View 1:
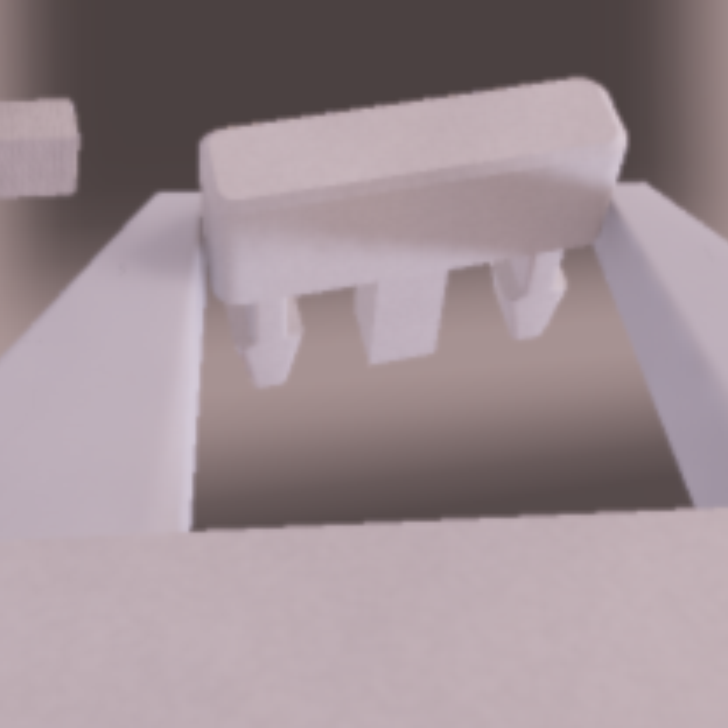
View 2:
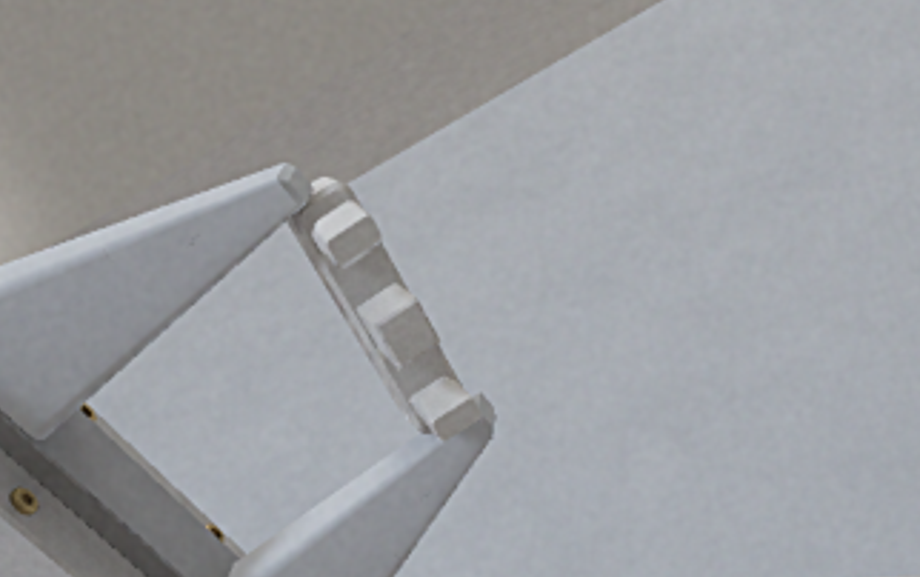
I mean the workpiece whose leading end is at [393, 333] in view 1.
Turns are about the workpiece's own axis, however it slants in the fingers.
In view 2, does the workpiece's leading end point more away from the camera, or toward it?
toward
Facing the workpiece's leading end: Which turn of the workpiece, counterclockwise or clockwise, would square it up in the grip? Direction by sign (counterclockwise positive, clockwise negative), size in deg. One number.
10.2
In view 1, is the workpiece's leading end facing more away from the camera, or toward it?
away
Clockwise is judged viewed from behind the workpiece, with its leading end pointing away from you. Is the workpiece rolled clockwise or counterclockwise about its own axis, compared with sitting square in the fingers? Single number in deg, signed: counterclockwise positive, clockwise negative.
10.2
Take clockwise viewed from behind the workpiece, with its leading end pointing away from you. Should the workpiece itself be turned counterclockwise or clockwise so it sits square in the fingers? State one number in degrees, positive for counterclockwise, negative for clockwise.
-10.2
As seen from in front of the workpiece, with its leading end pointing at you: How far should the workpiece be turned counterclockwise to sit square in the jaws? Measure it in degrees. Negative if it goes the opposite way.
10.2
